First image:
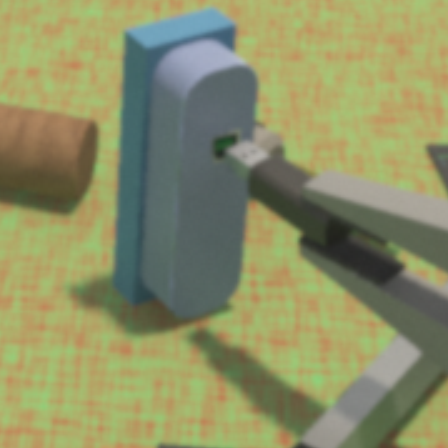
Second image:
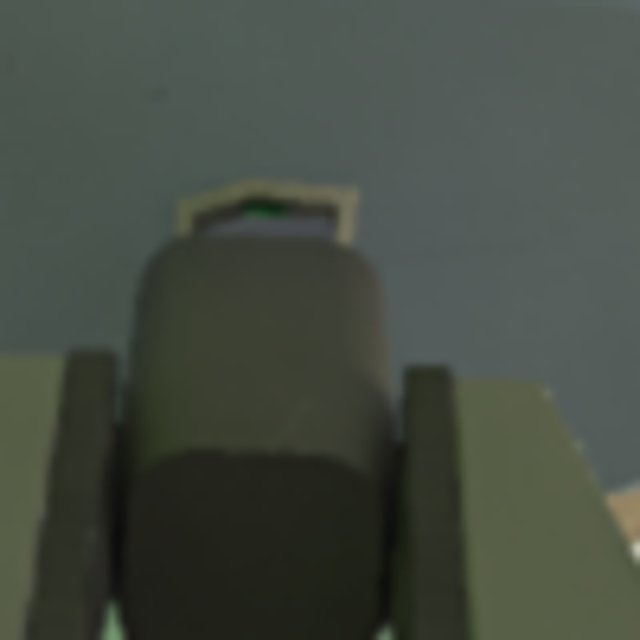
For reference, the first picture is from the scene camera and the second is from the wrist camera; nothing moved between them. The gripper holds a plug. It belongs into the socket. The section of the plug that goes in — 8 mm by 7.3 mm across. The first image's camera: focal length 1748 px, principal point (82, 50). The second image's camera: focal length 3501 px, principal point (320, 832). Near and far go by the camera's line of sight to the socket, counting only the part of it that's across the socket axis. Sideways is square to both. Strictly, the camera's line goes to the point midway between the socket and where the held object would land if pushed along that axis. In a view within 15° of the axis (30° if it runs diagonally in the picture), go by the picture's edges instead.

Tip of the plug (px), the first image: (235, 155)
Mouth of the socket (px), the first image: (225, 146)
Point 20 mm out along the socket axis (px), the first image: (266, 180)
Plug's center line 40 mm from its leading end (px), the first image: (332, 222)
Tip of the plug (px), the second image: (260, 292)
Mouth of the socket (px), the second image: (259, 276)
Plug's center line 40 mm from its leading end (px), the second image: (252, 555)
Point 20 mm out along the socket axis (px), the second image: (262, 346)
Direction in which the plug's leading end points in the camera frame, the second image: [-0.01, -0.40, 0.91]
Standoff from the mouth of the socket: 5.1 mm
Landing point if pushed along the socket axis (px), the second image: (259, 276)
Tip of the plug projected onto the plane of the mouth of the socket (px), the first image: (225, 146)
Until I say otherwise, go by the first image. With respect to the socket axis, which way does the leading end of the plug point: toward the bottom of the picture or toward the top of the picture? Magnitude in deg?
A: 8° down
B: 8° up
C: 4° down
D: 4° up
C
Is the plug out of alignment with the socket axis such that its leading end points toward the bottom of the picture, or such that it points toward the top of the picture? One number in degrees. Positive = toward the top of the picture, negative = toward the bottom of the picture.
-4
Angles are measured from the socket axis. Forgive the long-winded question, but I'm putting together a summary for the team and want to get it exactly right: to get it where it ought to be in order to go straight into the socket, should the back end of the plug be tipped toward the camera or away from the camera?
Toward
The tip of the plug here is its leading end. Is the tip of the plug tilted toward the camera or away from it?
toward
